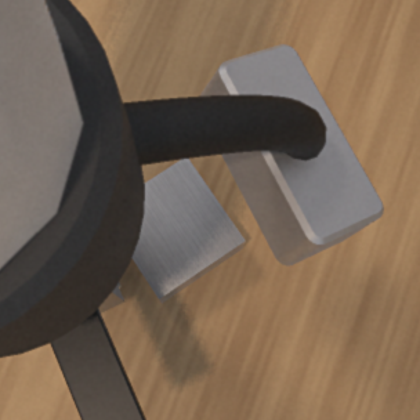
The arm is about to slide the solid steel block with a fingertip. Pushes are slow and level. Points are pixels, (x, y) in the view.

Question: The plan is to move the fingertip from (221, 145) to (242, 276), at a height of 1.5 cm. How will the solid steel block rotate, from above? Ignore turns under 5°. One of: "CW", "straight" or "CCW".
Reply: CW
